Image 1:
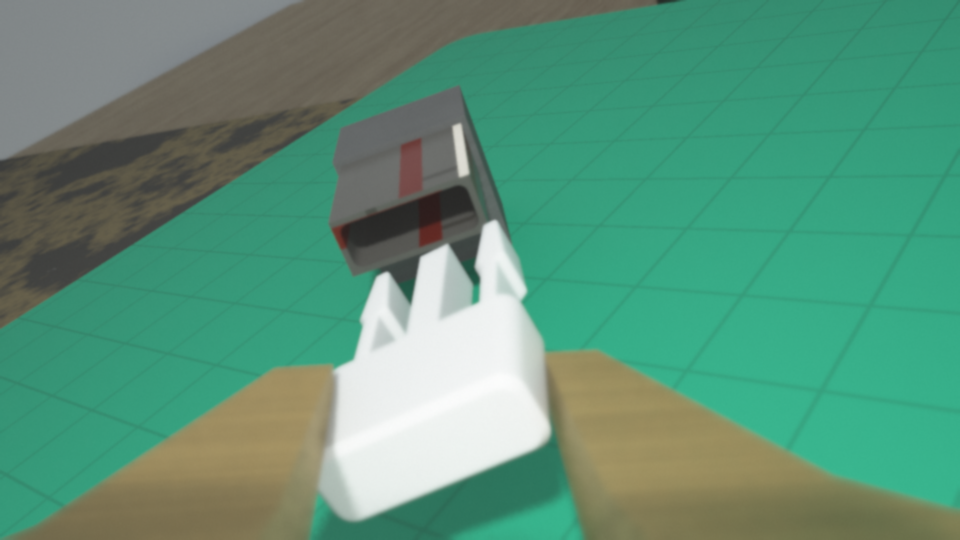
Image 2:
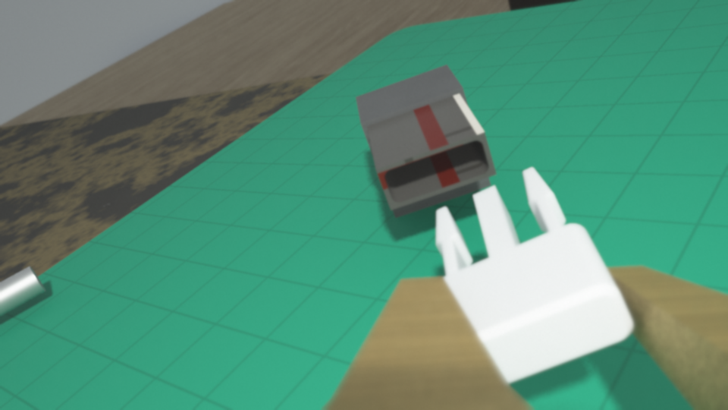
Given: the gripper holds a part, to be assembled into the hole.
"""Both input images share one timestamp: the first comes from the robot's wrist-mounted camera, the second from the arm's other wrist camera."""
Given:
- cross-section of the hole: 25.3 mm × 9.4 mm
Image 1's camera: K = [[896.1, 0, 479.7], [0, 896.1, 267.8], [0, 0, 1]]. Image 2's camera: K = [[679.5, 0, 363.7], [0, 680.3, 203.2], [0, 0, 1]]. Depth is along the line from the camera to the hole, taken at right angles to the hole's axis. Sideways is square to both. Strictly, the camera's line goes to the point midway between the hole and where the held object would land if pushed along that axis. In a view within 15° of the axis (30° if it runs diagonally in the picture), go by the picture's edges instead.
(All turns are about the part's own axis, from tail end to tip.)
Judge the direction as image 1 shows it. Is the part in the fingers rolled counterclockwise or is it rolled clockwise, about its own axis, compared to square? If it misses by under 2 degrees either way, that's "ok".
counterclockwise
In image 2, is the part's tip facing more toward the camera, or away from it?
away
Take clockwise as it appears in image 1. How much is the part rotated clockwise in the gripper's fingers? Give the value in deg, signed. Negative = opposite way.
-27
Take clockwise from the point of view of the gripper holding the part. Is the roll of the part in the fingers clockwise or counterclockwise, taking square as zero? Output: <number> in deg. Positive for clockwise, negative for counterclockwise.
-27
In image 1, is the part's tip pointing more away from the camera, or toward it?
away
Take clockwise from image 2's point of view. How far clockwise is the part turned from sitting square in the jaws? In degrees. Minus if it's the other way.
-27
